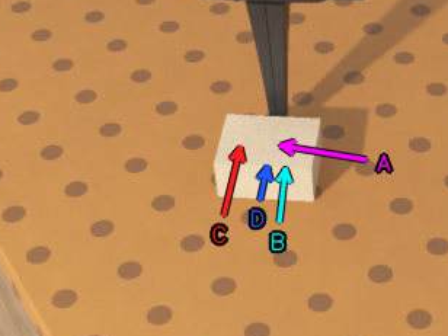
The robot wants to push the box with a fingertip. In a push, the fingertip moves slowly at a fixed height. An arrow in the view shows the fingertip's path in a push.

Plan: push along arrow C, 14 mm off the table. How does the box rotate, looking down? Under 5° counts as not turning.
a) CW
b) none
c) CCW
a

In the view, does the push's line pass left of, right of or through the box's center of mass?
Left of it

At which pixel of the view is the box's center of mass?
(269, 157)

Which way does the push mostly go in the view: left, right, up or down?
up

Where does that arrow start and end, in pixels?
From (224, 214) to (240, 148)
